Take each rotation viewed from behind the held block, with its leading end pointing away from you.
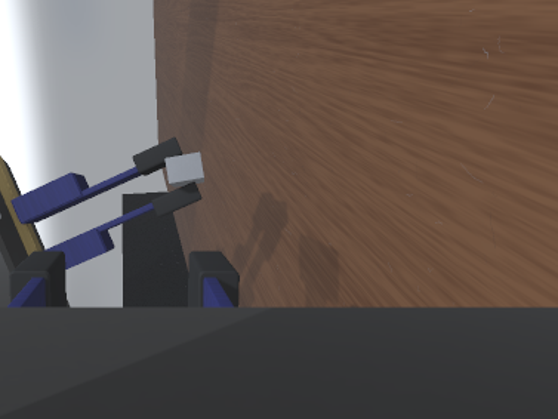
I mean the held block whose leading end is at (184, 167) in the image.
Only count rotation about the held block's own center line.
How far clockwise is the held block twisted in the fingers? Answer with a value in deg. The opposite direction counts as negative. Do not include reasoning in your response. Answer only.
-14

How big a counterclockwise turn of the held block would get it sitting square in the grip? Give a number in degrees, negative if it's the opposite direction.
-14
